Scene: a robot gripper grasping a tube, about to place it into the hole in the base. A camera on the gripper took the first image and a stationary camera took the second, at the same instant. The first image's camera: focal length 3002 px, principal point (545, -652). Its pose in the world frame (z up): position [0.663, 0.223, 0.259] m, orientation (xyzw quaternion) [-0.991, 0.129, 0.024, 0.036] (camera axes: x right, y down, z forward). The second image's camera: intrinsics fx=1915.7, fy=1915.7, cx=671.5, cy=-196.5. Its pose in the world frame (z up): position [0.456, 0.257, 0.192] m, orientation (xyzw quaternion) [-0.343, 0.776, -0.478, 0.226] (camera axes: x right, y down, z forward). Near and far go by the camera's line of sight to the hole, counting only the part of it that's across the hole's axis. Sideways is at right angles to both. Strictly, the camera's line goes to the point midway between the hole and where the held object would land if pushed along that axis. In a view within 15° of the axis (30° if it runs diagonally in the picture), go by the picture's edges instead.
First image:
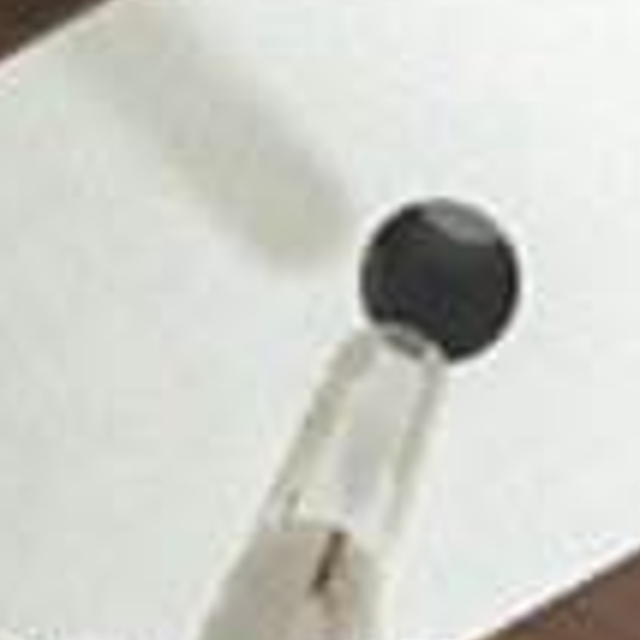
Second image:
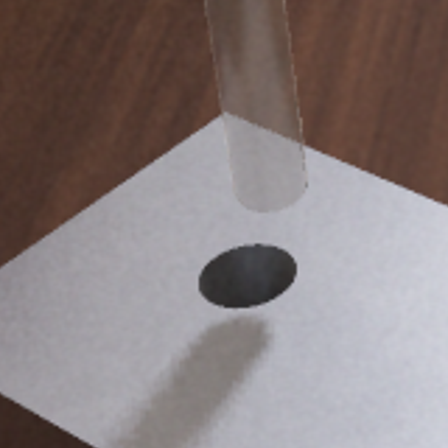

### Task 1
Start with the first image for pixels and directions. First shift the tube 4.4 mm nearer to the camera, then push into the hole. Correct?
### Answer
Yes. It's already straight, so go ahead.
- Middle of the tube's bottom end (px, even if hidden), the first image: (389, 385)
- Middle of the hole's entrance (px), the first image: (439, 281)
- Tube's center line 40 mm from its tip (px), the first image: (309, 590)
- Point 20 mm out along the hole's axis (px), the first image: (411, 356)
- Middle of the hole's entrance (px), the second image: (247, 275)
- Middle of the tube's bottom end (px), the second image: (271, 191)
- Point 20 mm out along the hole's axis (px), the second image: (227, 140)
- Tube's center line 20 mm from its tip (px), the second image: (251, 49)
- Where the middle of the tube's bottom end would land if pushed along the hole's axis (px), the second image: (284, 276)
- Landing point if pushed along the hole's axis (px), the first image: (408, 335)
